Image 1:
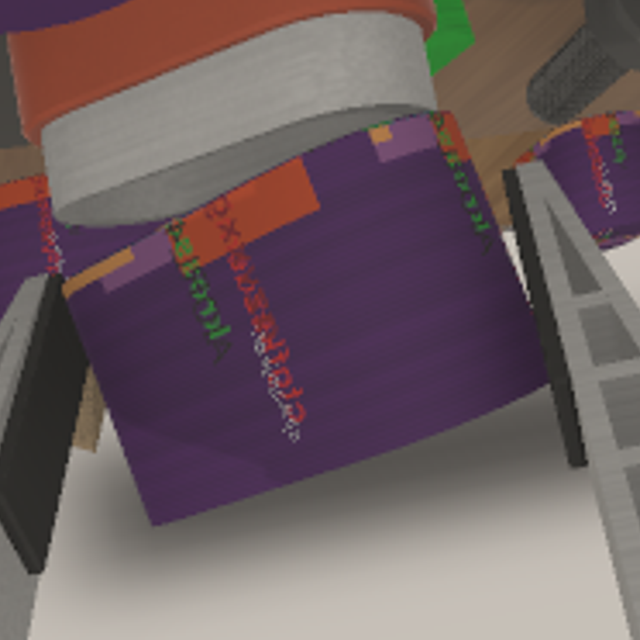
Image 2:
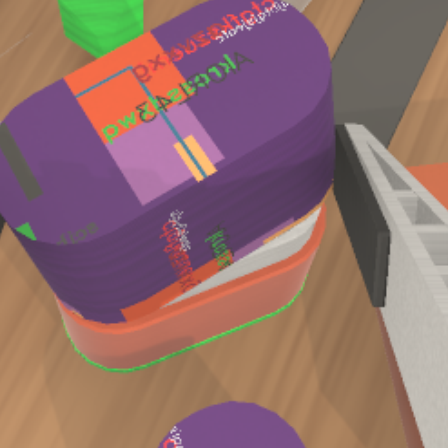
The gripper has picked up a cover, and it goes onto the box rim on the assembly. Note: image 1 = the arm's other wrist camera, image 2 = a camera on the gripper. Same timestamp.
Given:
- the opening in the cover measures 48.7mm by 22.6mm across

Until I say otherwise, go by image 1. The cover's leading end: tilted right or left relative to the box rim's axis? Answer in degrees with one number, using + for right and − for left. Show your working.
Leading end at (247, 205)
20 mm back along its center line: (311, 370)
If it were straight, that would be at (280, 379)
The difference has a component of 32.5 px right
At about 8.94 px/mm, that's 32.5 / 8.94 = 3.6 mm
Its rear end leans asin(3.6 / 20) = 10° that way, so its leading end points left
Final answer: -10
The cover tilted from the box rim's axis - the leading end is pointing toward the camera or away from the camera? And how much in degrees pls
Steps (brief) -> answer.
If it were straight, the cover would be seen about 79° from end-on
It's seen about 83° from end-on
Its rear end leans 83 - 79 = 4° away from the camera, so its leading end points toward the camera
Final answer: 4° toward
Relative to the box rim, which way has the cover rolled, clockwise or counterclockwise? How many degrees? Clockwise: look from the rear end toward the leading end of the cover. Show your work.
Across its leading end, its midline runs from (100, 281) to (429, 110)
Matched to the box rim, that would run from (80, 286) to (446, 108)
So it's rolled about 8° counterclockwise
Final answer: 8° counterclockwise
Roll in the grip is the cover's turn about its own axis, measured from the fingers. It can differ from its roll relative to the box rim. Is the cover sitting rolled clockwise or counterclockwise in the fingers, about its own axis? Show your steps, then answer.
Across its leading end, its midline runs from (100, 281) to (429, 110)
Square in the fingers, that would run from (39, 292) to (466, 114)
So it's rolled about 30° counterclockwise
Final answer: counterclockwise
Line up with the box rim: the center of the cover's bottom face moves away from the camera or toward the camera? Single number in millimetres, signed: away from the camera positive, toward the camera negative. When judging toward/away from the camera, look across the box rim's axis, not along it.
0.0
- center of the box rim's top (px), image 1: (239, 171)
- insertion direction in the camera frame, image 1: [-0.19, -0.97, 0.14]
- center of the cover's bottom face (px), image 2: (189, 203)
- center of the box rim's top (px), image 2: (189, 212)
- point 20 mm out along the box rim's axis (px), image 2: (192, 165)
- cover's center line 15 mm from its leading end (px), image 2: (175, 160)
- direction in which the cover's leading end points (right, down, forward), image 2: [0.14, 0.59, 0.80]
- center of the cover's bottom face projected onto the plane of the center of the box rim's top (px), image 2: (188, 212)
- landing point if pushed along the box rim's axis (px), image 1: (240, 171)
